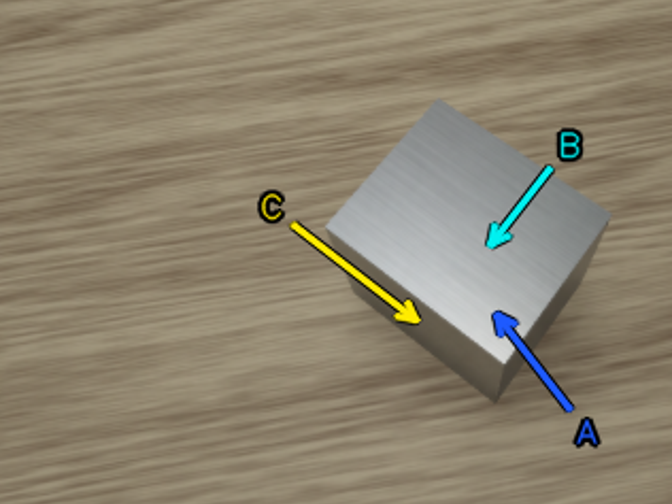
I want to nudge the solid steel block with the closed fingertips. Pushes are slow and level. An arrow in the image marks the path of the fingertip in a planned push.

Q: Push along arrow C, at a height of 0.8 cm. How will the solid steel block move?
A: It slides, and turns counterclockwise by about 35° (seen from above).
